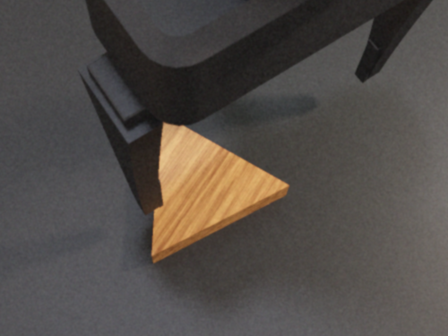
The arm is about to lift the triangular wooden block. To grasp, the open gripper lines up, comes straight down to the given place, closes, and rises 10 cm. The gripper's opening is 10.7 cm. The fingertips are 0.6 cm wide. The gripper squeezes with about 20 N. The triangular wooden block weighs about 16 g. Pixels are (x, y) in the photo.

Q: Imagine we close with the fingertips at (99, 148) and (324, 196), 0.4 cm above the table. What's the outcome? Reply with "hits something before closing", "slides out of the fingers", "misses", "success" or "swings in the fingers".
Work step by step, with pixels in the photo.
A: Way in: clear.
The fingers overlap it by 0.9 cm from their tips.
Width at the pads: 6.1 cm
Once gripped, the pads press on it about 5° from head-on.
Weight: about 16 g
Center of mass: (200, 187), 1.4 cm horizontally from the middle of where it's gripped
The pads can hold that.
Answer: success
